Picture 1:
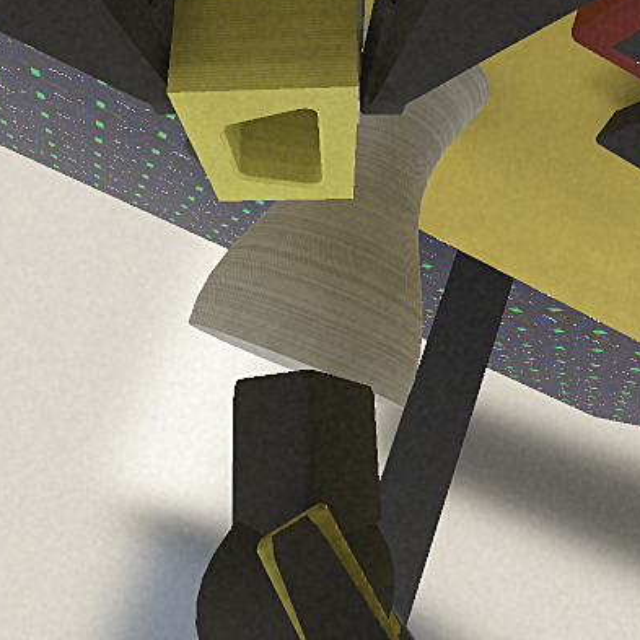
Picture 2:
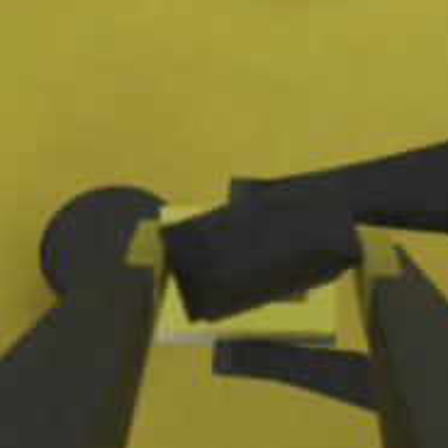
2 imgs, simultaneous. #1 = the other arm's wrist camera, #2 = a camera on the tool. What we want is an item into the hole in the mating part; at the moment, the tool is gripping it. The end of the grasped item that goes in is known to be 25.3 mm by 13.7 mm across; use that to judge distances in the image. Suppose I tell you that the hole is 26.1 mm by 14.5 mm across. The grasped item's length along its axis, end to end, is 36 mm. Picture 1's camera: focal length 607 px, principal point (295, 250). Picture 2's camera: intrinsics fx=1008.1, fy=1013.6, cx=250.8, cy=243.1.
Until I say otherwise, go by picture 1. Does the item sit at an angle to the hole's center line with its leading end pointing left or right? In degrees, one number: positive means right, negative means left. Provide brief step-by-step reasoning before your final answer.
Leading end at (302, 382)
10 mm back along its center line: (304, 458)
If it were straight, that would be at (301, 458)
The difference has a component of 2.2 px right
At about 7.47 px/mm, that's 2.2 / 7.47 = 0.3 mm
Its tail end leans asin(0.3 / 10) = 2° that way, so its leading end points left
Final answer: -2
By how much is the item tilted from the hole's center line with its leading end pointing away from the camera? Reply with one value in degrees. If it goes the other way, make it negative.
0
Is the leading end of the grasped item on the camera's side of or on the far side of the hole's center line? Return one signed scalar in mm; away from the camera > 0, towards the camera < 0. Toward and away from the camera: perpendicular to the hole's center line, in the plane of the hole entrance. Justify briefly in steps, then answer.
Leading end at (302, 382), hole at (275, 154)
Gap along the axis ≈ 36.8 mm
Pushed straight in, it lands at (303, 145)
Its miss has a component of 9.7 px towards the camera
Scale that way ≈ 2.94 px/mm
Offset = 9.7 / 2.94 = 3.3 mm
Final answer: -3.3
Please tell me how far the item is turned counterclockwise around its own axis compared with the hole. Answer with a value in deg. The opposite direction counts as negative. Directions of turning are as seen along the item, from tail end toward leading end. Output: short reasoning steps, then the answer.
Across its leading end, its midline runs from (260, 385) to (346, 379)
Matched to the hole, that would run from (255, 383) to (349, 380)
So it's rolled about 20° counterclockwise
Final answer: 20
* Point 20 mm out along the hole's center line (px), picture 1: (273, 272)
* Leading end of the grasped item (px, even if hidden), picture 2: (261, 266)
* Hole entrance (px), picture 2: (247, 268)
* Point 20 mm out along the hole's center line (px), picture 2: (246, 253)
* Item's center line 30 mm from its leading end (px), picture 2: (262, 242)
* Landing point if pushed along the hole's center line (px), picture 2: (260, 291)
